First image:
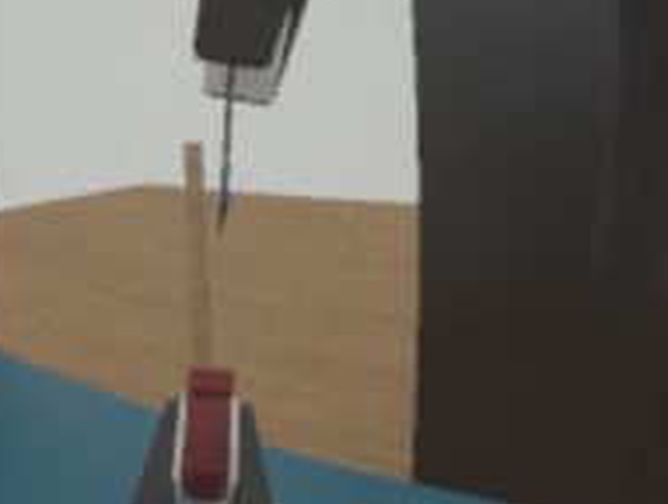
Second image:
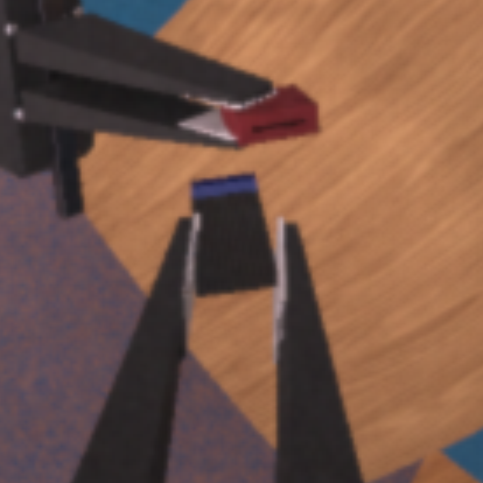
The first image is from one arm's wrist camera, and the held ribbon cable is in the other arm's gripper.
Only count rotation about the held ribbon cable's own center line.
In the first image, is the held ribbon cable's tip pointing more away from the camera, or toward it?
Toward
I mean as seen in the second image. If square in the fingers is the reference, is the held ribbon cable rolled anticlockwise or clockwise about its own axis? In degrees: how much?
Anticlockwise, 10 degrees
